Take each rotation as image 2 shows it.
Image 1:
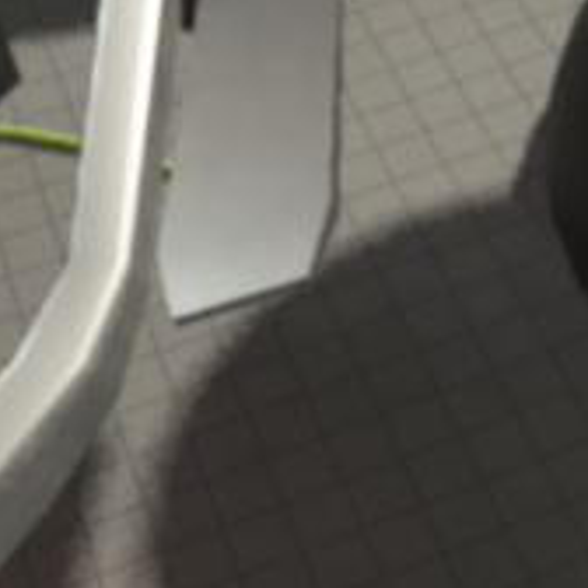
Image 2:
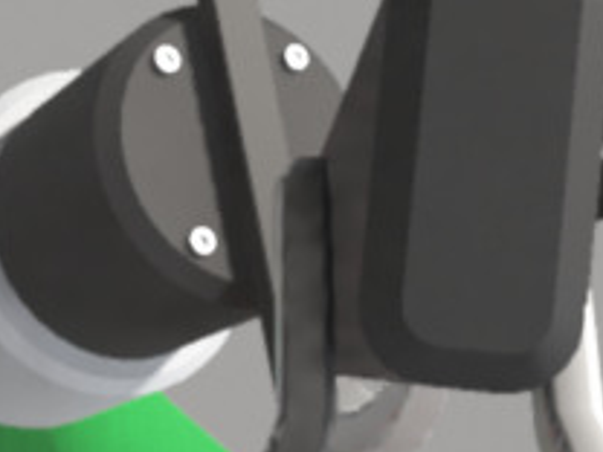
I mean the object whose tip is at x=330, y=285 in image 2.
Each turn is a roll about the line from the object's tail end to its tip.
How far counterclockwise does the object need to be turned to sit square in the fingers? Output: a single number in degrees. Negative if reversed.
6
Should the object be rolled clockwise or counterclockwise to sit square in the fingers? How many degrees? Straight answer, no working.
counterclockwise, 6 deg
